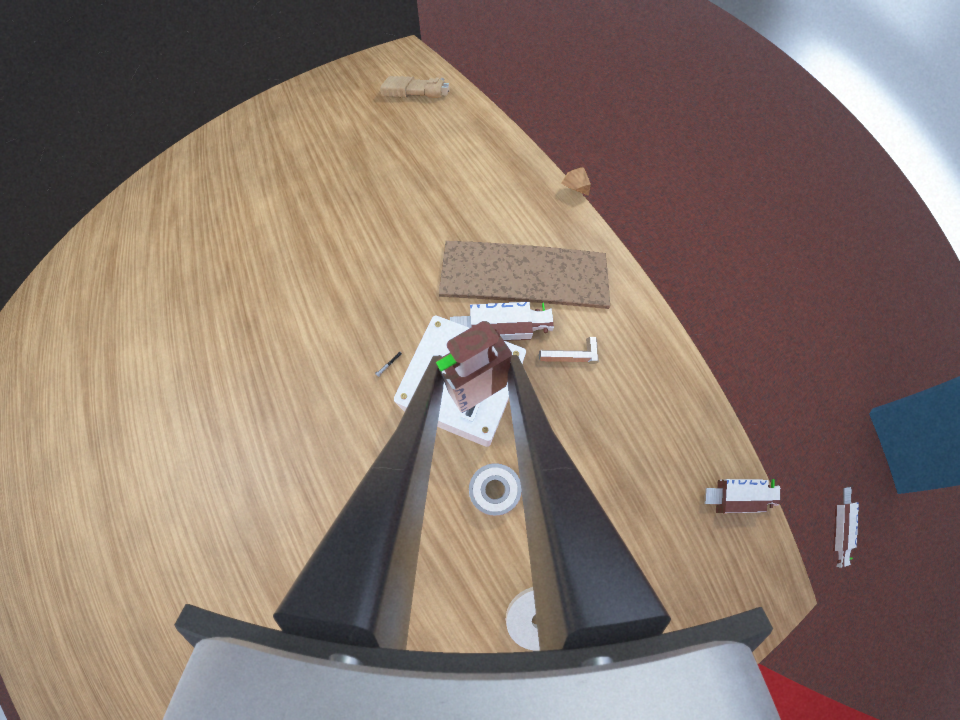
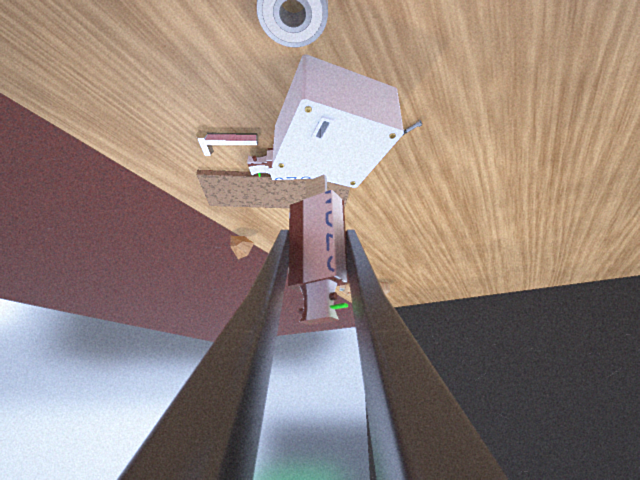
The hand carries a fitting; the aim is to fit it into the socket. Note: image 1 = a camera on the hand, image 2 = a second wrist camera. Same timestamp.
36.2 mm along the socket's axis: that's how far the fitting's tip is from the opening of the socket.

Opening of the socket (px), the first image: (472, 405)
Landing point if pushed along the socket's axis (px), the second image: (315, 127)
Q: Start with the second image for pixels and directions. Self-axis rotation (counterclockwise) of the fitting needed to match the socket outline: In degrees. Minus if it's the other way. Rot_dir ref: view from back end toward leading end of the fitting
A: 36
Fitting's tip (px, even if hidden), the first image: (478, 395)
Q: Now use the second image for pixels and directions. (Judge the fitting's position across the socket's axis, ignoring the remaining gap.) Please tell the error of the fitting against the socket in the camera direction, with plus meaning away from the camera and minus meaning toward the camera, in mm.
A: -2.5 mm
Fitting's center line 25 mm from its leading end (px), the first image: (476, 382)
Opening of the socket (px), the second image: (322, 130)
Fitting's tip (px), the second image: (315, 178)
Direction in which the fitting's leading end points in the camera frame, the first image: [0.02, 0.31, 0.95]
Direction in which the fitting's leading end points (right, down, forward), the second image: [-0.02, -0.90, 0.43]
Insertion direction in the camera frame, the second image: [-0.01, -0.90, 0.44]
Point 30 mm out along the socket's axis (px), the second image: (322, 172)
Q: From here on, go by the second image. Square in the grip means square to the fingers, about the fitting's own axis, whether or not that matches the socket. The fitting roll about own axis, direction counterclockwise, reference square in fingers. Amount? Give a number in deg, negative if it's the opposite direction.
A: 32
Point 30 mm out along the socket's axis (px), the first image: (471, 393)
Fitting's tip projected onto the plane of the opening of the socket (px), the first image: (478, 409)
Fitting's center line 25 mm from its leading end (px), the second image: (316, 220)
